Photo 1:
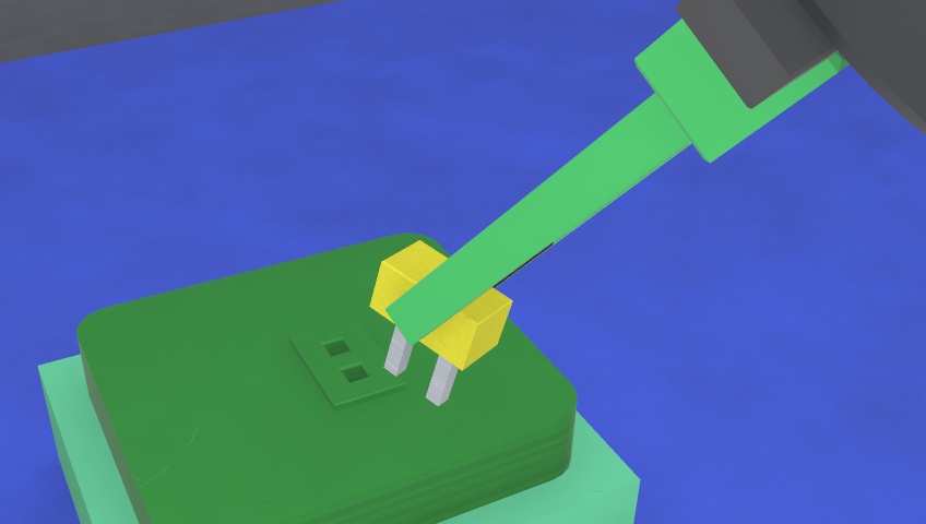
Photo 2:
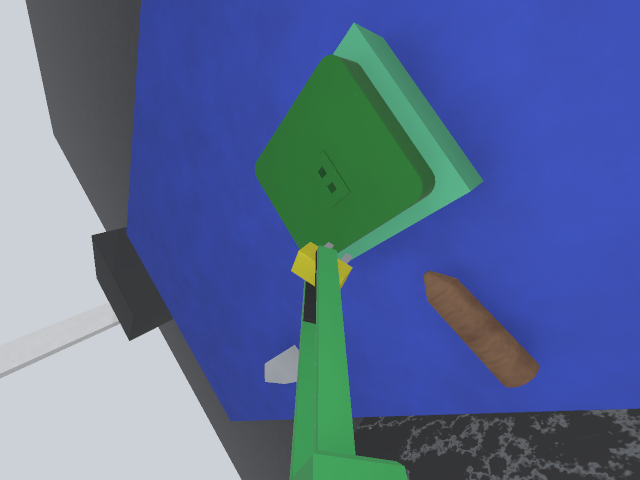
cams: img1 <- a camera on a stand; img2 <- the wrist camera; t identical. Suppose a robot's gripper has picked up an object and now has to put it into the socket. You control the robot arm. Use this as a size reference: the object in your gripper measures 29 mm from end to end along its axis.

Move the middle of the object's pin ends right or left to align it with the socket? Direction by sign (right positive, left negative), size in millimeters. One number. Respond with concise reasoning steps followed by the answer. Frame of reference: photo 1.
Tip at (415, 383), socket at (346, 358)
Gap along the axis ≈ 24.1 mm
Pushed straight in, it lands at (415, 464)
Its miss has a component of 66.9 px right
Scale that way ≈ 4.08 px/mm
Offset = 66.9 / 4.08 = 16.4 mm
Answer: -16.4
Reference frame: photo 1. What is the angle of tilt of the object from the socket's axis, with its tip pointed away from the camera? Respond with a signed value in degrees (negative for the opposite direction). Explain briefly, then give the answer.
Tip at (415, 383)
10 mm back along its center line: (426, 349)
If it were straight, that would be at (415, 347)
The difference has a component of 1.8 px toward the camera
At about 2.85 px/mm, that's 1.8 / 2.85 = 0.6 mm
Its rear end leans asin(0.6 / 10) = 3° that way, so its tip points away from the camera
Answer: 3
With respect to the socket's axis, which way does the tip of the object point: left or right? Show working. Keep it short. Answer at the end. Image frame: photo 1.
Tip at (415, 383)
10 mm back along its center line: (426, 349)
If it were straight, that would be at (415, 347)
The difference has a component of 10.2 px right
At about 4.65 px/mm, that's 10.2 / 4.65 = 2.2 mm
Its rear end leans asin(2.2 / 10) = 13° that way, so its tip points left
Answer: left
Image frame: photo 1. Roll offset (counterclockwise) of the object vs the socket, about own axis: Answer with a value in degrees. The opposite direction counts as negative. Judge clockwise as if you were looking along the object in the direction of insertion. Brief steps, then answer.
Across its tip, its midline runs from (388, 364) to (443, 402)
Matched to the socket, that would run from (400, 359) to (430, 408)
So it's rolled about 26° counterclockwise
Answer: 26
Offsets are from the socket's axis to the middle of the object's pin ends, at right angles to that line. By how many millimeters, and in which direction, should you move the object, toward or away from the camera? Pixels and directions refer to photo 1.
40.2 mm away from the camera
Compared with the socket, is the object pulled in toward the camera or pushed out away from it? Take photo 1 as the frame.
Pulled in
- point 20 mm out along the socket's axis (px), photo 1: (343, 295)
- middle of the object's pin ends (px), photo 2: (339, 251)
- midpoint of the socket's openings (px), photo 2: (326, 180)
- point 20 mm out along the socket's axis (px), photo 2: (305, 185)
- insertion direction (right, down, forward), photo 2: [0.63, -0.31, 0.71]
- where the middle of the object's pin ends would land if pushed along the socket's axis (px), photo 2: (361, 238)
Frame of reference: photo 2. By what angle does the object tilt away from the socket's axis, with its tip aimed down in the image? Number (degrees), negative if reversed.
-6
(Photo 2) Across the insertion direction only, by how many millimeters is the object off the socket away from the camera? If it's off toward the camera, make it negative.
-9.3 mm
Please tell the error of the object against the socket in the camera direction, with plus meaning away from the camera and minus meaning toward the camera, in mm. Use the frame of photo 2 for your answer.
-9.3 mm
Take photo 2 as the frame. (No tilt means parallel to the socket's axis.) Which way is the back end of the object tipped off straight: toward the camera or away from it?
The back end is tipped toward the camera.
